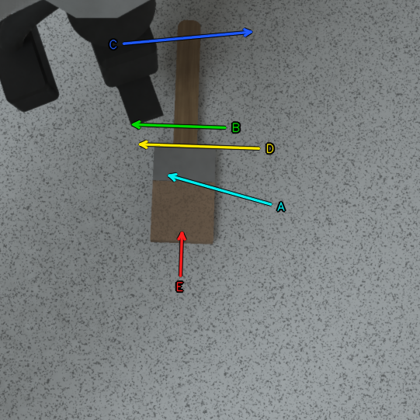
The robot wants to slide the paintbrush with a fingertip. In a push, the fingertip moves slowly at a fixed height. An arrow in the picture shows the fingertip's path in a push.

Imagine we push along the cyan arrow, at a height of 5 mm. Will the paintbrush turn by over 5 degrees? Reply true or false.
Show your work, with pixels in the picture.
The push goes from [270, 204] to [169, 175].
In the picture, it goes mostly left.
The center of mass is at [184, 151].
The push's line passes below the center of mass.
Pushing left, below the center of mass, turns it clockwise.
Answer: true
